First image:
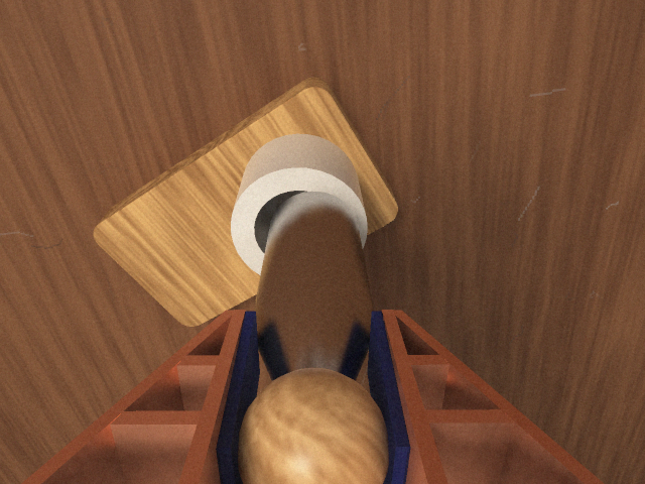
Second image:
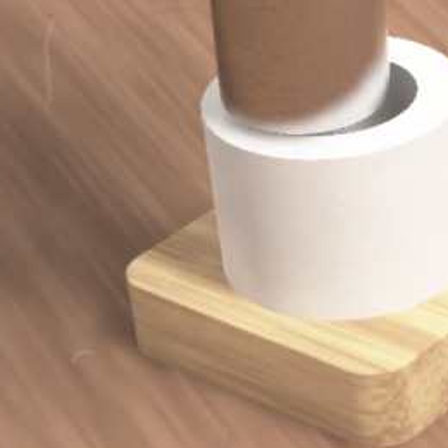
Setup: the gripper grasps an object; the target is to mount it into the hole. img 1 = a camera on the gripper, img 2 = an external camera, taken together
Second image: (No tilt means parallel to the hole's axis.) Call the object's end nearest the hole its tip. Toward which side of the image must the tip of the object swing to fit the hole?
Right
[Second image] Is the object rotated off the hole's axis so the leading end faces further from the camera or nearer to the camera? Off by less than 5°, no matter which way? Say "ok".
ok
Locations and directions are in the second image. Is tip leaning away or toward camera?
away
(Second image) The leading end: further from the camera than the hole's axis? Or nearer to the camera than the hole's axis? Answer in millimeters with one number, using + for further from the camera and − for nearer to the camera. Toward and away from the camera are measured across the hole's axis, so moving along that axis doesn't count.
-1.6
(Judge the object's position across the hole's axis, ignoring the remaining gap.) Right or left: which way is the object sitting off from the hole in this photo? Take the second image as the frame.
left
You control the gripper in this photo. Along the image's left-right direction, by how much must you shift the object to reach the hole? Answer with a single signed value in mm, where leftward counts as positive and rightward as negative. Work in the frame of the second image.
-3.7 mm
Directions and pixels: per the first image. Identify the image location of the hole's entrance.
(299, 231)
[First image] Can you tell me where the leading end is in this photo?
(314, 232)
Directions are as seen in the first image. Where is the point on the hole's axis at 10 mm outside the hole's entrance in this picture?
(298, 251)
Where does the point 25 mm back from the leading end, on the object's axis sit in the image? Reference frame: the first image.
(313, 282)
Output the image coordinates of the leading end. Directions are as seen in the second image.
(305, 91)
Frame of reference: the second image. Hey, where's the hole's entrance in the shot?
(332, 94)
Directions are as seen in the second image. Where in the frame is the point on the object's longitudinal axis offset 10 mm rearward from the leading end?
(300, 28)
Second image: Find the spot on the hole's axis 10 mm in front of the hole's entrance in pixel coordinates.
(325, 29)
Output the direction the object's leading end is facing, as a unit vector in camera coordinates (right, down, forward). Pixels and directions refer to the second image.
[0.02, 0.77, 0.64]
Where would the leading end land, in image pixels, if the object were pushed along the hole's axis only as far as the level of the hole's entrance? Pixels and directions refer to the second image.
(306, 102)
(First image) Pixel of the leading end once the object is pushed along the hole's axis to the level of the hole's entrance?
(313, 229)
